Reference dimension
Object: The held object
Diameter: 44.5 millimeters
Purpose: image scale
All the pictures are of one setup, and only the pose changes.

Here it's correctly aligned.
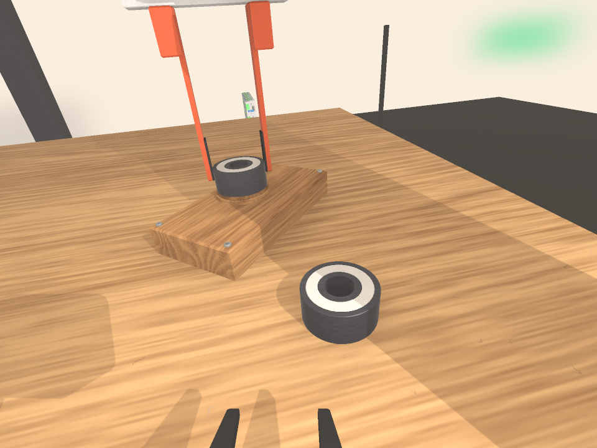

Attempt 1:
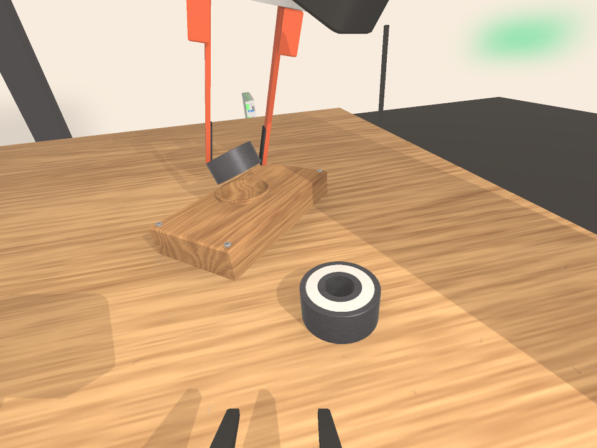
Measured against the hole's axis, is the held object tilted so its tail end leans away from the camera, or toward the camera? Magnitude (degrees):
away, 18°

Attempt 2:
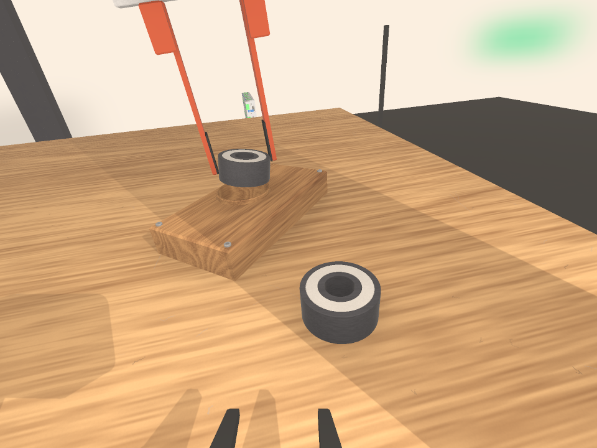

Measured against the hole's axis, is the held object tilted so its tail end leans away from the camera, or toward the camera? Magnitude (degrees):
0°

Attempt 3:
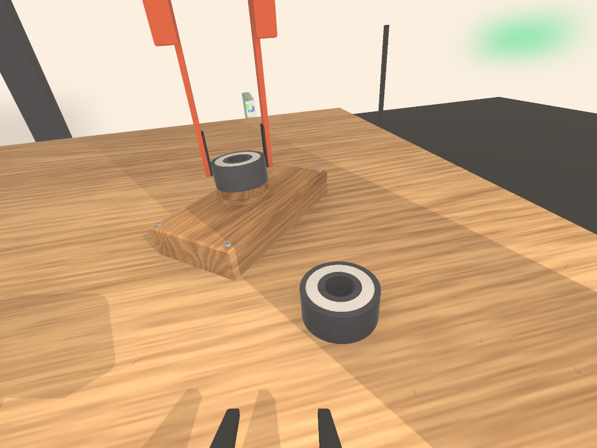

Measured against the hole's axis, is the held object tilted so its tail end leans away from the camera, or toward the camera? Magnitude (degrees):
away, 1°

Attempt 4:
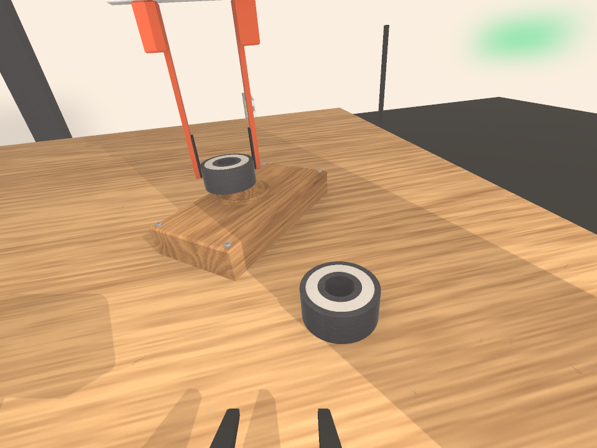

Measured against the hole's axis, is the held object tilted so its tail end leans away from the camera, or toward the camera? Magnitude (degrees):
0°
